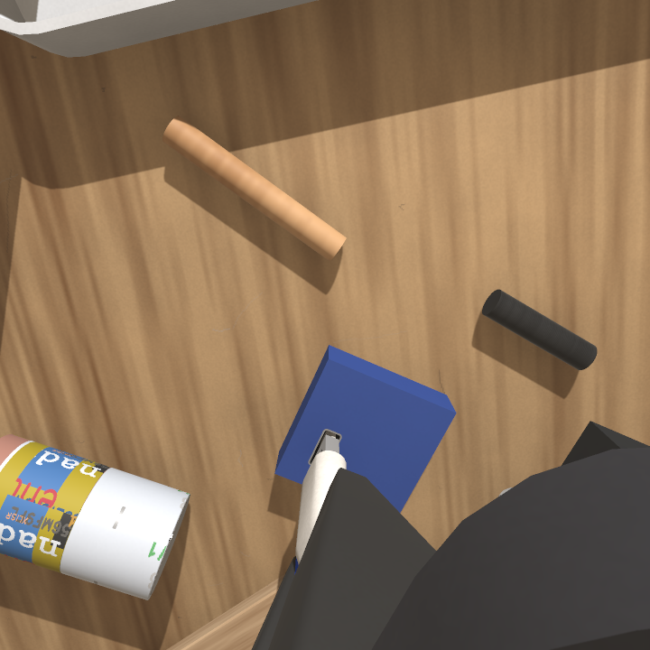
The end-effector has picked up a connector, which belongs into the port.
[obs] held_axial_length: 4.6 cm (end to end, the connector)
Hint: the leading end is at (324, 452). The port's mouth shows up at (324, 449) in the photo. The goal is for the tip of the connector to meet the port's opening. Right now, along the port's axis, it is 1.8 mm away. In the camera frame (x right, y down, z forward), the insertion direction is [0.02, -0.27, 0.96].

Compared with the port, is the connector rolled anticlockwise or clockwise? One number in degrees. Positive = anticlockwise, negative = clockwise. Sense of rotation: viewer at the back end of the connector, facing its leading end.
0

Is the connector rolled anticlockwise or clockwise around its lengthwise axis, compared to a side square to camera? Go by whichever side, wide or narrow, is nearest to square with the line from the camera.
clockwise
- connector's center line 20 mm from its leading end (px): (323, 490)
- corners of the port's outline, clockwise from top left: (325, 429), (340, 435), (324, 469), (309, 463)
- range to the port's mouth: 16.2 cm
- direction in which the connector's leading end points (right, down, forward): [0.01, -0.27, 0.96]
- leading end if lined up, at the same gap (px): (324, 452)
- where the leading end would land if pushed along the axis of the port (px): (324, 449)
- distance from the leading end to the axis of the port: 0.1 mm
